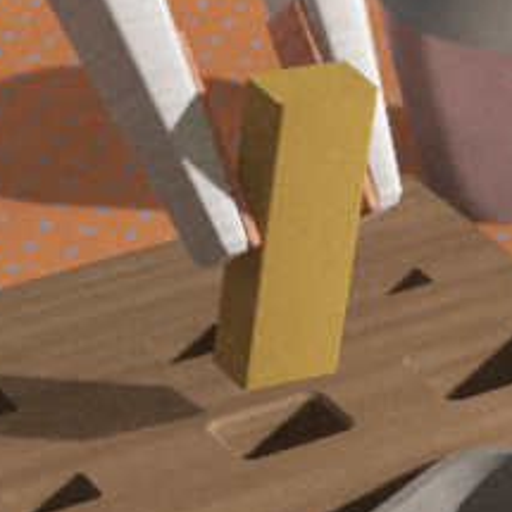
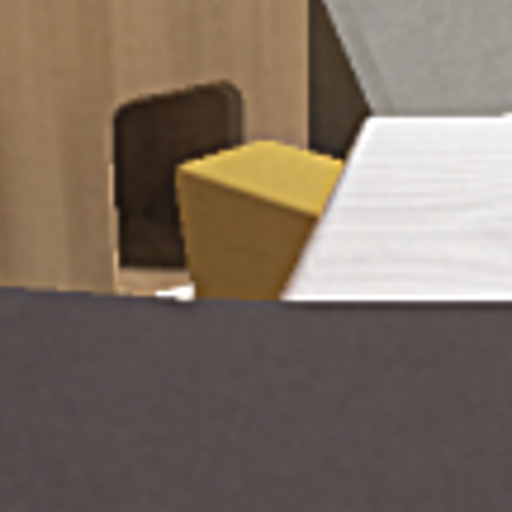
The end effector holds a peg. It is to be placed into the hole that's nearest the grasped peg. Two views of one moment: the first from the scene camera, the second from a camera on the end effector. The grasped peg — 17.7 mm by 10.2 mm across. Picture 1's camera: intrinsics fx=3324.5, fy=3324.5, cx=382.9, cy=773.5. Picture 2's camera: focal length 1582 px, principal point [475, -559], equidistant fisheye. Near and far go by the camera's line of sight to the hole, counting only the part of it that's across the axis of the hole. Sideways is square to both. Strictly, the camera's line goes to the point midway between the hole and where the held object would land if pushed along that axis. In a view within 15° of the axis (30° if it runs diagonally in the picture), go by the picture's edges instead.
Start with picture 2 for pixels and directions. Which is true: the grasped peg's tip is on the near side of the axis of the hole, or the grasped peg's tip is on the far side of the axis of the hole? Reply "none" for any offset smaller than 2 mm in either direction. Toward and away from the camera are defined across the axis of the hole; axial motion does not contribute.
none
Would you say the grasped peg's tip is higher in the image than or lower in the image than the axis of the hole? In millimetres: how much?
lower, 1 mm
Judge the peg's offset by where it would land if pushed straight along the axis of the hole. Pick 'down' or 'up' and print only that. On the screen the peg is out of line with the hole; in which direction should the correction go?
up
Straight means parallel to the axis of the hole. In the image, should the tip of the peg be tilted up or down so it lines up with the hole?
up
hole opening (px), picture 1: [280, 424]
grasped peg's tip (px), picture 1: [274, 365]
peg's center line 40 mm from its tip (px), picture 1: [306, 136]
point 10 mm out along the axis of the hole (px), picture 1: [279, 370]
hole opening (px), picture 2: [179, 198]
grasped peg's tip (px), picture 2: [237, 247]
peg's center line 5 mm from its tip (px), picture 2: [273, 261]
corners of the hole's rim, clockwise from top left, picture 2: [115, 111], [234, 86], [240, 276], [125, 308]
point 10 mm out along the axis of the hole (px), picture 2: [241, 238]
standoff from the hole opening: 11 mm
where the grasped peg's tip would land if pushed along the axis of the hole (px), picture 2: [171, 204]
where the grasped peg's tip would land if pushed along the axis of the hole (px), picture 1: [276, 423]
